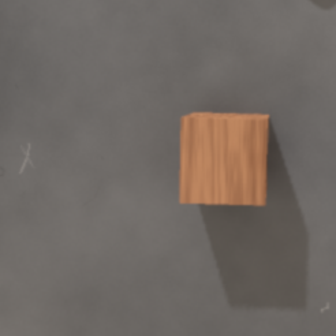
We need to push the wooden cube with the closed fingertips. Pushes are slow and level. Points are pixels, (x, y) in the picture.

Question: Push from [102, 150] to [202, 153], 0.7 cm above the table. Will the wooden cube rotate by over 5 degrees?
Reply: No

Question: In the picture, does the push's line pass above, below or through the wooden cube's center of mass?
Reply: Through it

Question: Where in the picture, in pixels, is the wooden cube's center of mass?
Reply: [227, 155]

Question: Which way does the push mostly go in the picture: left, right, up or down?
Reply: right
